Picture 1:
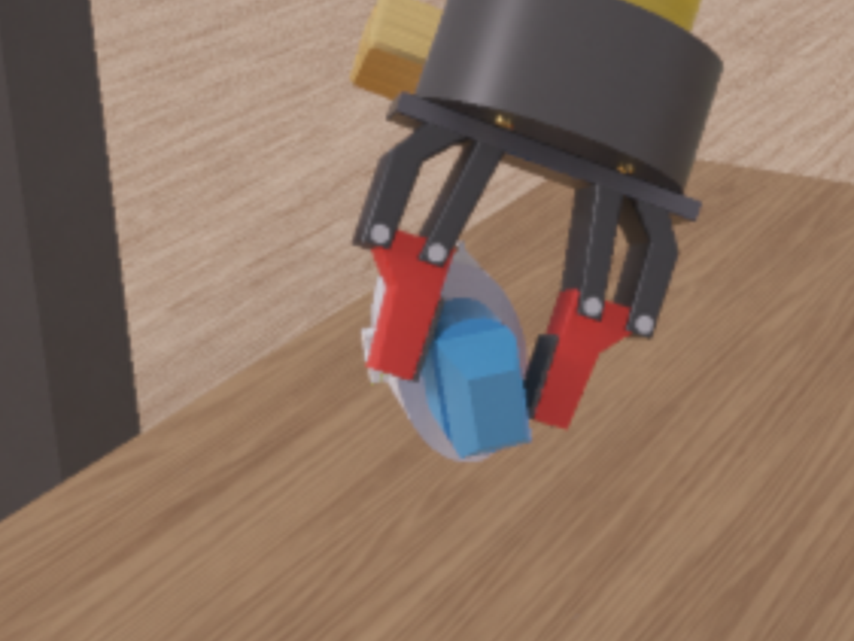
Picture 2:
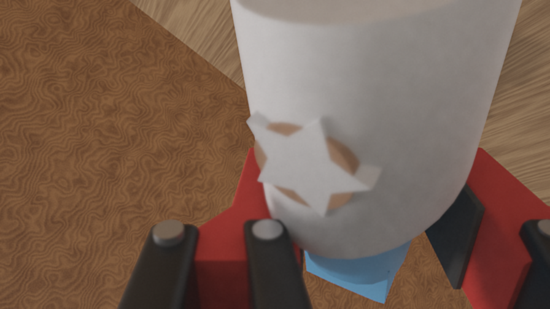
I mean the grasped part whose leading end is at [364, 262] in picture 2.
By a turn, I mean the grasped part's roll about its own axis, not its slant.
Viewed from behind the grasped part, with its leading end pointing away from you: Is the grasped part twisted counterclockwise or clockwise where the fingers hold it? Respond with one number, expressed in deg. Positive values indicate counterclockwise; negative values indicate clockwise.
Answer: -29
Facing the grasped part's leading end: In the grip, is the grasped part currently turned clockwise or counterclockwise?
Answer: counterclockwise
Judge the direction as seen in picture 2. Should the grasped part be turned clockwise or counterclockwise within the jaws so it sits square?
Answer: counterclockwise
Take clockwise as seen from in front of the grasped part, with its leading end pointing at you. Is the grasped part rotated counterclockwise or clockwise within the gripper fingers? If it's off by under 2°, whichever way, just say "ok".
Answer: counterclockwise
